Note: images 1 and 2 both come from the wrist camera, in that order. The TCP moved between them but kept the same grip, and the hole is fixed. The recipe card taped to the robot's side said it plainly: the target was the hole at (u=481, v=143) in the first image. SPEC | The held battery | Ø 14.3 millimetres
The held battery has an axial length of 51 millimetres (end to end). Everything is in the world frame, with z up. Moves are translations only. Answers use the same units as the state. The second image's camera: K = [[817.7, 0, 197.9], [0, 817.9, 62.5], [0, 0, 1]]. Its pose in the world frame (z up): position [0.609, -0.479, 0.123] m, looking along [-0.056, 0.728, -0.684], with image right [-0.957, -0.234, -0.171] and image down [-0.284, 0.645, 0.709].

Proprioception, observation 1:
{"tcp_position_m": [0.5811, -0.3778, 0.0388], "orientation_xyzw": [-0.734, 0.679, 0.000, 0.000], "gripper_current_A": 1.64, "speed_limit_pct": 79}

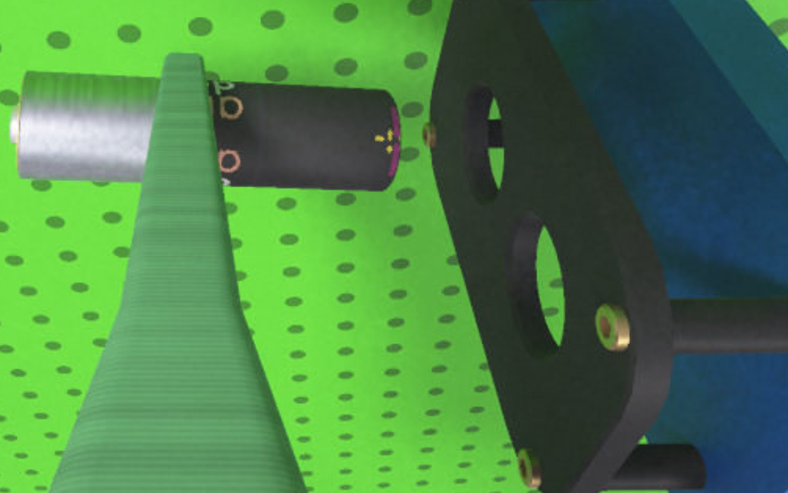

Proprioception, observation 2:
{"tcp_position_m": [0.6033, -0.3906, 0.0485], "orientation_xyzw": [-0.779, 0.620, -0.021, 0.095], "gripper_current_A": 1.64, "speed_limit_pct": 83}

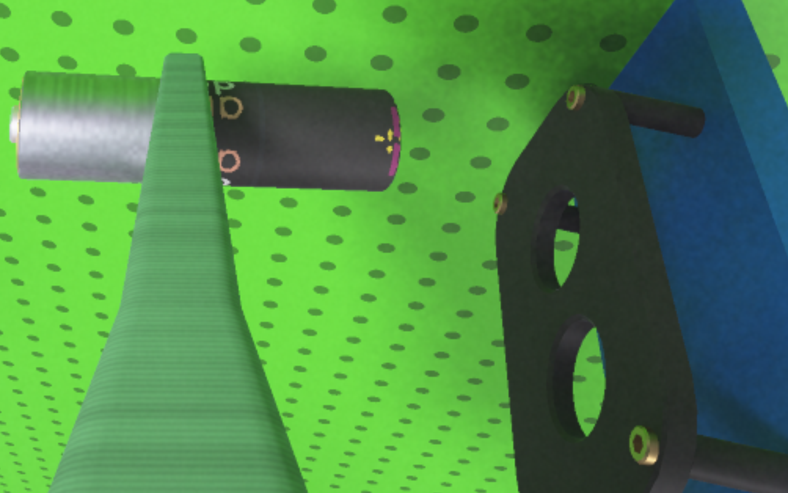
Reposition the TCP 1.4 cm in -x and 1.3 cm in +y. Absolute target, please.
[0.5893, -0.3776, 0.0485]
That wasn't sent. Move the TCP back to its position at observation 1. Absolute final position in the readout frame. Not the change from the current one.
[0.5811, -0.3778, 0.0388]
